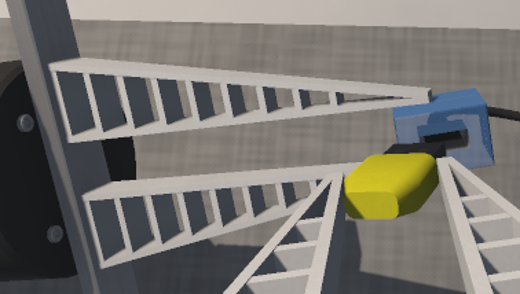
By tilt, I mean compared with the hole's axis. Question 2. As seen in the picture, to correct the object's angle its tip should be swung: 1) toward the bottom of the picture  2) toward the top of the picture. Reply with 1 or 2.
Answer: 1
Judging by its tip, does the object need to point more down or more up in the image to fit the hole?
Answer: down
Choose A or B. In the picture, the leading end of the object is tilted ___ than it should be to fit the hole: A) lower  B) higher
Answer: B
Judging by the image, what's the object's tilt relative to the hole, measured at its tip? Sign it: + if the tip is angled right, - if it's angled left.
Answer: 20.6°
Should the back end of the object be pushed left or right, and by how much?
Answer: Right, 20.6°
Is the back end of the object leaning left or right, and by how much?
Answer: Left, 20.6°
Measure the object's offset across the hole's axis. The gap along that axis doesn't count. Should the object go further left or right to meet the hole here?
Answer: right
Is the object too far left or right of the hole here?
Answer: left
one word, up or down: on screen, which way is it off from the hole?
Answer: up
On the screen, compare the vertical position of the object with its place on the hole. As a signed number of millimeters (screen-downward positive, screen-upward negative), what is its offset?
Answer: -4.4 mm
